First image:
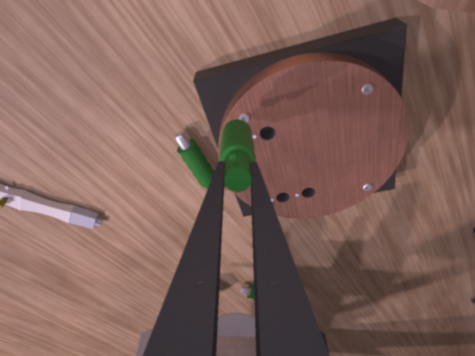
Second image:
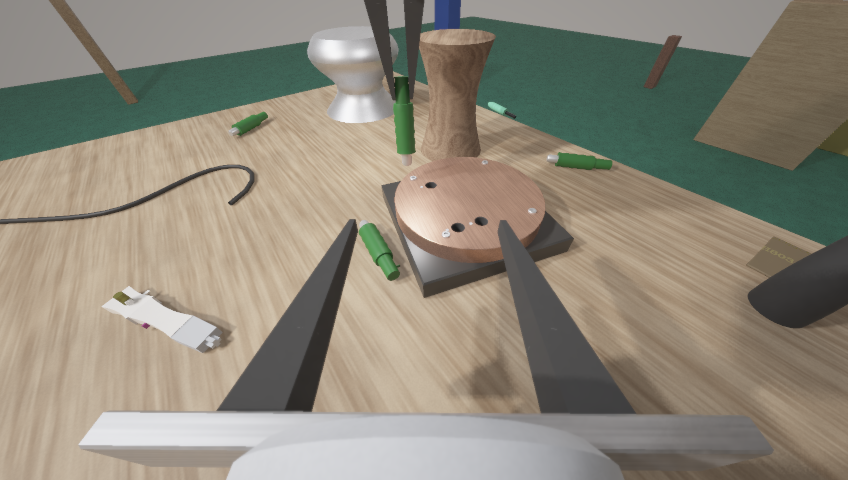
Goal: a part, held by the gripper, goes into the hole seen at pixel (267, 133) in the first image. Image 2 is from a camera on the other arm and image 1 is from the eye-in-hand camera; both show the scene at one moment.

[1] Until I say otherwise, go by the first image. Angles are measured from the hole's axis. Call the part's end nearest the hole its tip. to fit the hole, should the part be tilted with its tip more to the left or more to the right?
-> right

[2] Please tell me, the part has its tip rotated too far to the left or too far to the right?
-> Too far to the left.

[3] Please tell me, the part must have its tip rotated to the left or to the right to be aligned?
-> To the right.

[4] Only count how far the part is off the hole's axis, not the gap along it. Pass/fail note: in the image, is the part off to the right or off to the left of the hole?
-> Off to the left

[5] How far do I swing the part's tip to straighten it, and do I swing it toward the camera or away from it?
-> 13°, toward the camera

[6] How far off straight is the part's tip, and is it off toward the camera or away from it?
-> 13°, away from the camera

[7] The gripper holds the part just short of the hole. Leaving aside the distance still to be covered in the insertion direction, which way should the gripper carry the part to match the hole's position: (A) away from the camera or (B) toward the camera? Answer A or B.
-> A
